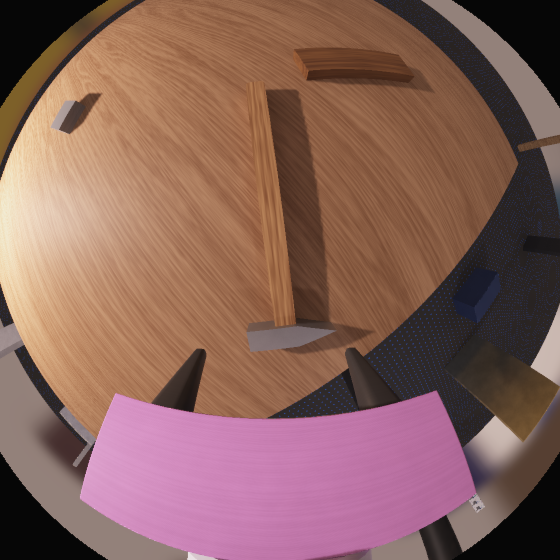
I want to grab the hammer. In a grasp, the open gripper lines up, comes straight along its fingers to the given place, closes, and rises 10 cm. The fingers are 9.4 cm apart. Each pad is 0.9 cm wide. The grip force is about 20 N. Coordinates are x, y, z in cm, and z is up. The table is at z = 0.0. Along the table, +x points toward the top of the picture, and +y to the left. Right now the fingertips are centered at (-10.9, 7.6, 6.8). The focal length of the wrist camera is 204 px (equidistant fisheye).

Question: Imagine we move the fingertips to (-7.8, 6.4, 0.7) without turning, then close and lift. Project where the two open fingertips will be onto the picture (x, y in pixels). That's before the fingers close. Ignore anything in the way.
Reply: (236, 287) and (340, 286)

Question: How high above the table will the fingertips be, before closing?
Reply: 0.7 cm

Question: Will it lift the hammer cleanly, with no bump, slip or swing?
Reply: Yes

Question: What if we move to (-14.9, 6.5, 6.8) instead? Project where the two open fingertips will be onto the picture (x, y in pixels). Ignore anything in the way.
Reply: (229, 396) and (352, 392)

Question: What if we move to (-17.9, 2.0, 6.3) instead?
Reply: (287, 418) and (388, 405)

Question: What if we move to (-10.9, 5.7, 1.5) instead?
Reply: (244, 323) and (346, 321)

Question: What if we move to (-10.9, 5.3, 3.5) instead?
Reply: (245, 333) and (359, 329)
